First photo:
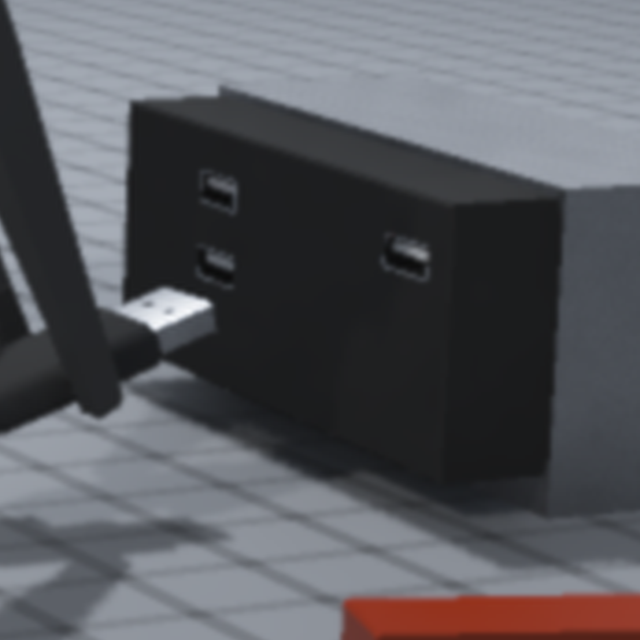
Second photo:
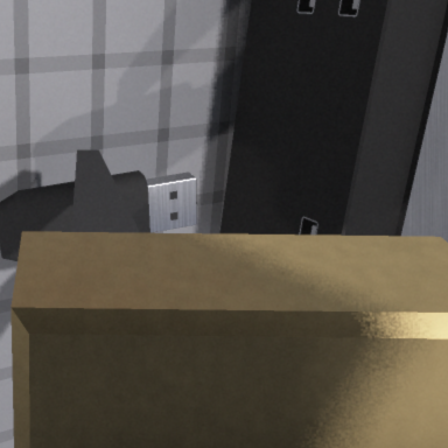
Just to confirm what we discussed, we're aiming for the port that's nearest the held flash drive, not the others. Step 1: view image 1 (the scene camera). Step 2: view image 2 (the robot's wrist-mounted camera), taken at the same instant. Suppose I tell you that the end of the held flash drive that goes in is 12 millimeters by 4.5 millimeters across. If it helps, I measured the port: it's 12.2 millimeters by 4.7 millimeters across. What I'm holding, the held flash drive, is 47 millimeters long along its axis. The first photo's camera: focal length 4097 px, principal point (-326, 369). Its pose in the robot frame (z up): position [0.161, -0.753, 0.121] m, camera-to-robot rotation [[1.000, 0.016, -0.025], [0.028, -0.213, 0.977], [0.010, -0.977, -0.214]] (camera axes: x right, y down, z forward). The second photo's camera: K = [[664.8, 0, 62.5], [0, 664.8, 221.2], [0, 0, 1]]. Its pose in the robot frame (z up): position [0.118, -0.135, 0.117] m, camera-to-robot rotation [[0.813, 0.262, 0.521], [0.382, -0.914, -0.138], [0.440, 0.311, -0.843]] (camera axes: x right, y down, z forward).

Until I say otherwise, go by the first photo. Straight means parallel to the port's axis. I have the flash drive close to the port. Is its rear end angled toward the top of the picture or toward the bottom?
Bottom

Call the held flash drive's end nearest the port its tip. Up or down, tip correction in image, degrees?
Down 16.8°

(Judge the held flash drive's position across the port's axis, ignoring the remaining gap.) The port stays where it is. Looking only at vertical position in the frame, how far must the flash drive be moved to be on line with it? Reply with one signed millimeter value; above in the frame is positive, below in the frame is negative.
+5.7 mm

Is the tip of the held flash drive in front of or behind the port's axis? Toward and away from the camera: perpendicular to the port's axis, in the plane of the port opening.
behind

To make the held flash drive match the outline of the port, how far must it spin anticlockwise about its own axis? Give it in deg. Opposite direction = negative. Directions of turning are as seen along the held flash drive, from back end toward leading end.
2.8

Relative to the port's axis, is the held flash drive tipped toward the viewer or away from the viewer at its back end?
toward

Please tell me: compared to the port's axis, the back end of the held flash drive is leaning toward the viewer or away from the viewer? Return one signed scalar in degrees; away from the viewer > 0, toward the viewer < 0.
-6.4
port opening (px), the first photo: (405, 256)
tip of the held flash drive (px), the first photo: (190, 308)
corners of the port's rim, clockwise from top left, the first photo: (386, 234), (427, 248), (425, 279), (384, 265)
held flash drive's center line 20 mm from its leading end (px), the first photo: (86, 354)
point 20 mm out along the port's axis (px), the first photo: (288, 264)
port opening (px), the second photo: (306, 243)
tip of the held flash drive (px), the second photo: (193, 198)
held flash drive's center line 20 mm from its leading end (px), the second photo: (111, 212)
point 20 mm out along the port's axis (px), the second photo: (243, 252)
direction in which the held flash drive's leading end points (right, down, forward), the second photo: [0.98, -0.17, 0.14]
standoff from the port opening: 30.0 mm
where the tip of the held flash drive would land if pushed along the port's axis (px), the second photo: (289, 188)
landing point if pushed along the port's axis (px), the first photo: (364, 297)

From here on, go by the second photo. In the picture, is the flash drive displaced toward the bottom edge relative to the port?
No

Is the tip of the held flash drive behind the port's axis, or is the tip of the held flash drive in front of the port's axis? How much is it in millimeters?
3.1 mm behind

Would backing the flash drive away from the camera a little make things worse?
Yes
